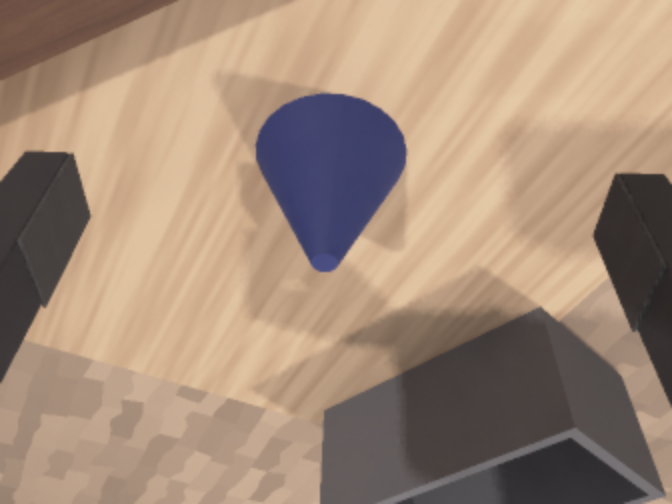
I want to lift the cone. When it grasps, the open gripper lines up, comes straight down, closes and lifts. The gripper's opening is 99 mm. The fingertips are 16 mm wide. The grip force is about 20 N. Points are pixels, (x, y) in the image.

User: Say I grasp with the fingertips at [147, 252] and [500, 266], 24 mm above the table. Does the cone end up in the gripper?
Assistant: No.
